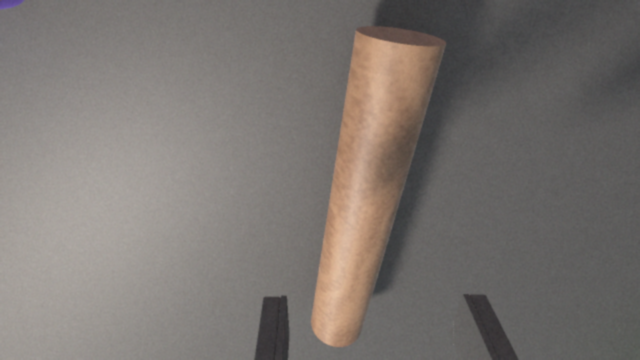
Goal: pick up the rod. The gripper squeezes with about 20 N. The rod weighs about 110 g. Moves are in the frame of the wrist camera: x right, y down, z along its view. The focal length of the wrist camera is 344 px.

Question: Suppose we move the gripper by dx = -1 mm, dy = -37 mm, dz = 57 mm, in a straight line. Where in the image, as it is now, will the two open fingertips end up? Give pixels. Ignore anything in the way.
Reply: (296, 205) and (412, 205)

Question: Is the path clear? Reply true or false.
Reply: true
